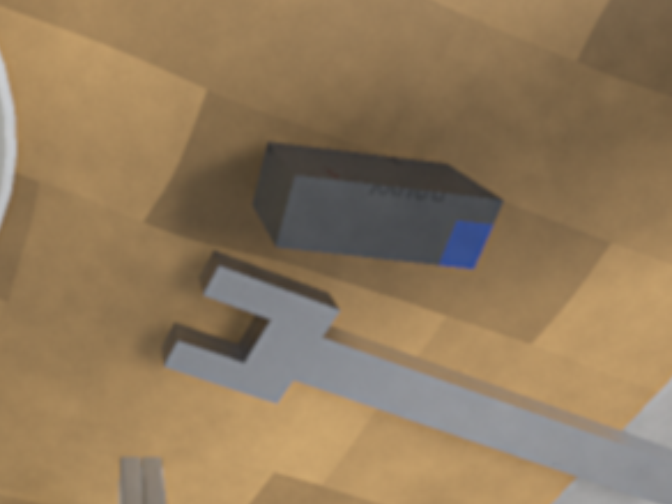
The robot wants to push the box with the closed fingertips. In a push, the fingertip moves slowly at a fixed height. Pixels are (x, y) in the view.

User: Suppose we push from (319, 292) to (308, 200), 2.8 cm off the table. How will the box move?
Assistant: It slides, and turns clockwise by about 30° (seen from above).
